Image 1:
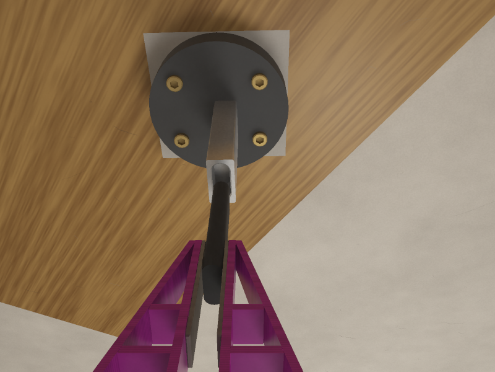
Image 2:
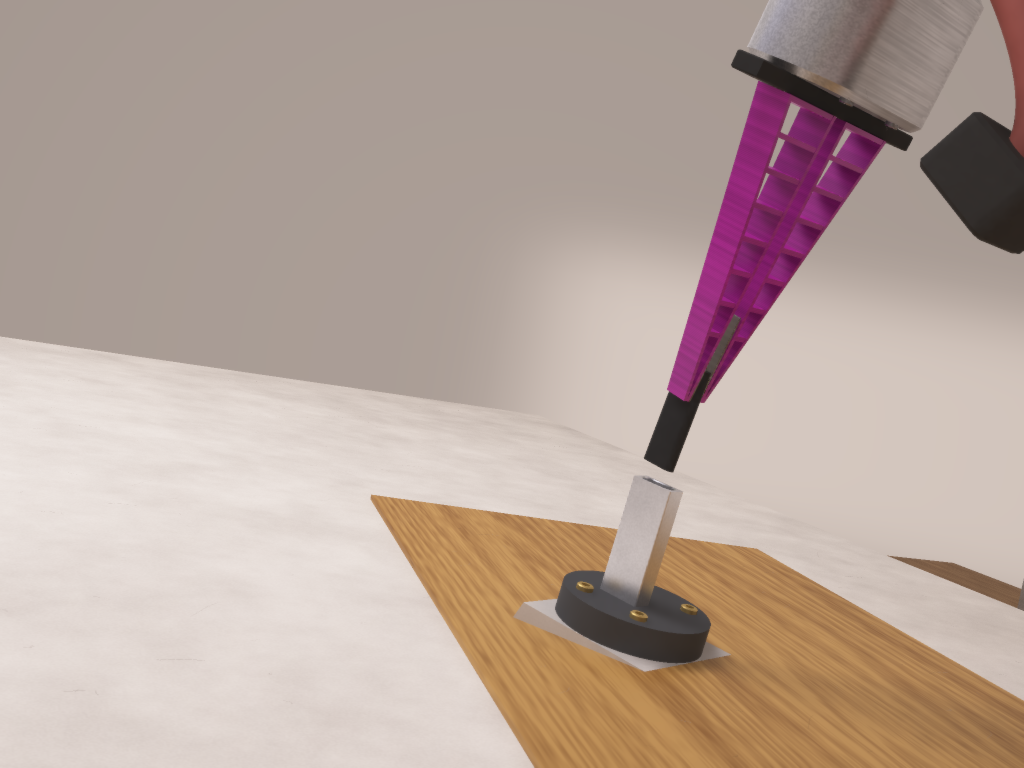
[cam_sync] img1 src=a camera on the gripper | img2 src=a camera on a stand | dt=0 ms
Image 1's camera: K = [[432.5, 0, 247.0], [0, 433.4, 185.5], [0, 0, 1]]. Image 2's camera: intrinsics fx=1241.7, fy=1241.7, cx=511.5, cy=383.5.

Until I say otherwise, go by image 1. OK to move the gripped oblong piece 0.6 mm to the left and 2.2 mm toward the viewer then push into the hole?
Not yet. Tilt the gripped oblong piece's tail end 4° away from the viewer, pivoting on its tip. Then make that move, and guide it straight in.

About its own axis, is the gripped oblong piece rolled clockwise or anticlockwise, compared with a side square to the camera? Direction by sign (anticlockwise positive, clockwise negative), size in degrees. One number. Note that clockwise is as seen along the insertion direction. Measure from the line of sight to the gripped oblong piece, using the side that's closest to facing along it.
7
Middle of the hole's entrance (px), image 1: [221, 182]
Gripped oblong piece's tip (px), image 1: [221, 199]
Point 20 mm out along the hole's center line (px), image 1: [218, 220]
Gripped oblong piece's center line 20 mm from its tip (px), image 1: [217, 236]
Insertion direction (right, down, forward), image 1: [0.00, -0.58, 0.82]
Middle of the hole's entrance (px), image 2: [658, 483]
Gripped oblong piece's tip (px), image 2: [658, 464]
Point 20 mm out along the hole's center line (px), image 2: [673, 433]
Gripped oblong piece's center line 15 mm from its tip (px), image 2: [672, 428]
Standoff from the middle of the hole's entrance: 6.6 mm
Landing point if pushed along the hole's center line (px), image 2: [653, 481]
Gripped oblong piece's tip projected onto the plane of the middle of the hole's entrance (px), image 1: [222, 187]
